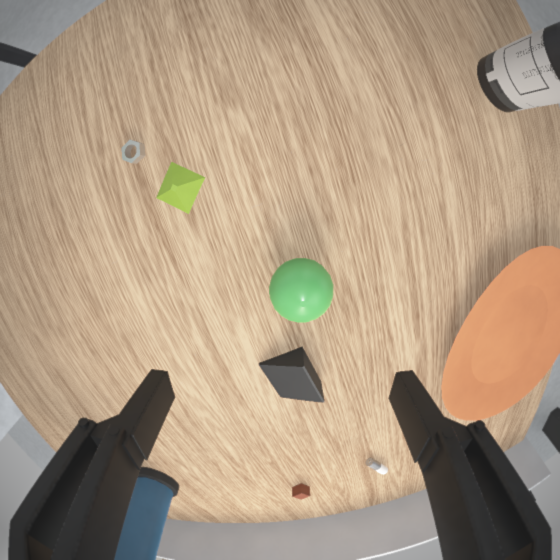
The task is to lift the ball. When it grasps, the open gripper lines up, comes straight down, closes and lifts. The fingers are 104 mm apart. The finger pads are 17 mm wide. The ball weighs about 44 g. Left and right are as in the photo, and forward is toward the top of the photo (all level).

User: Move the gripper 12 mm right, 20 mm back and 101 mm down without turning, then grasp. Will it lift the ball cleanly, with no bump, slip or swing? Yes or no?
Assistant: No

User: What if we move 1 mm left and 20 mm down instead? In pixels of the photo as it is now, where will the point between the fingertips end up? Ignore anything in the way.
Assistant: (280, 363)

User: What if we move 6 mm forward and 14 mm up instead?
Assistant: (280, 401)

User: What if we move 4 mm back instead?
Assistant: (281, 396)

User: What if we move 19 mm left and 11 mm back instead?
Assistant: (241, 406)

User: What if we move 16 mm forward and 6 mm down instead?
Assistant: (281, 354)

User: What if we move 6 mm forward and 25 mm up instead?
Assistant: (280, 425)

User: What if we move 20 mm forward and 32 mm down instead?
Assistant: (282, 318)

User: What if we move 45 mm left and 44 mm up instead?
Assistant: (153, 460)
